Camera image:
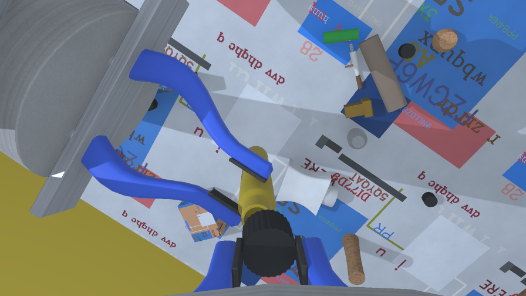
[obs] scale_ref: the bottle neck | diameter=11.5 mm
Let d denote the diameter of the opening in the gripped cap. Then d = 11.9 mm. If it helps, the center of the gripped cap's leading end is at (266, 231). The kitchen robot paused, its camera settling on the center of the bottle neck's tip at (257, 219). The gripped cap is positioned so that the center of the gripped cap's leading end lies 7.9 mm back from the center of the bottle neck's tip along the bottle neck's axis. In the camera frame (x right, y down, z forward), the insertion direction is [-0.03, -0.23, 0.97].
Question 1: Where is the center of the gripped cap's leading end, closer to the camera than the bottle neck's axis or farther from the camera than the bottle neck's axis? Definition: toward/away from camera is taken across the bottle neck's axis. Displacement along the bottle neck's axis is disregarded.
Farther
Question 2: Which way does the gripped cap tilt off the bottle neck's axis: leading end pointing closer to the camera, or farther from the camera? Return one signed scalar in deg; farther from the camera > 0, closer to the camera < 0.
-1
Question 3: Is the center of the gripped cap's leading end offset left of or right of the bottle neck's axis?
Right
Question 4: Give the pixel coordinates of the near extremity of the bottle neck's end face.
(256, 204)
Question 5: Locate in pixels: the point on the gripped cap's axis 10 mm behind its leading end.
(268, 247)
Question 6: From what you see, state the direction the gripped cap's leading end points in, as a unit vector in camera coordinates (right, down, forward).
[-0.06, -0.26, 0.96]
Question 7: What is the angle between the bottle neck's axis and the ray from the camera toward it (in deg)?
25°
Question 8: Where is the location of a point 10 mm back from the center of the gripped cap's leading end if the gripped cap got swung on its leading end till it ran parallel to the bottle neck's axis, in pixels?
(267, 247)
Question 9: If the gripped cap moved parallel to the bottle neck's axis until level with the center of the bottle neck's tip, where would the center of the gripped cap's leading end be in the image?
(265, 221)
